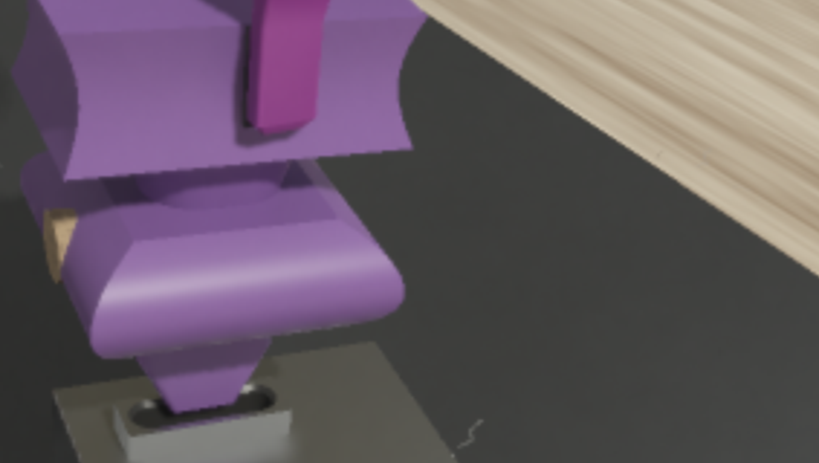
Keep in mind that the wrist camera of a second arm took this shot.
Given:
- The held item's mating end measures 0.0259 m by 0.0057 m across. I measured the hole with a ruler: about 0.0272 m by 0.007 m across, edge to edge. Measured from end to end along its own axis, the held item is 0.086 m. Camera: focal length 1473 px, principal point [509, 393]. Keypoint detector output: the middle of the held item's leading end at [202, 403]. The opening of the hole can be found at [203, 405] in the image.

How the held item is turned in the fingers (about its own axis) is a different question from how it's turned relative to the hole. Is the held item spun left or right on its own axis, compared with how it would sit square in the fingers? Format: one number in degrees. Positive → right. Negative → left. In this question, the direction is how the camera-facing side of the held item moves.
-10
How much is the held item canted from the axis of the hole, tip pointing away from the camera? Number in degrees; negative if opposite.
0
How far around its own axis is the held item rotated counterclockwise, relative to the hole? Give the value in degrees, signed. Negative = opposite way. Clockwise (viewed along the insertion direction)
0
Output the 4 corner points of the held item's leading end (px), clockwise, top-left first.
[167, 404], [232, 394], [236, 402], [172, 413]
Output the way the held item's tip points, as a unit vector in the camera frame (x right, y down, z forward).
[-0.14, 0.80, 0.58]
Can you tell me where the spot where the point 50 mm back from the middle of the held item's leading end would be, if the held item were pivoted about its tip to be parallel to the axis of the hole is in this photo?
[209, 174]
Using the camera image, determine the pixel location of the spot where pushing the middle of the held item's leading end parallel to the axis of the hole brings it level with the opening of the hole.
[202, 404]
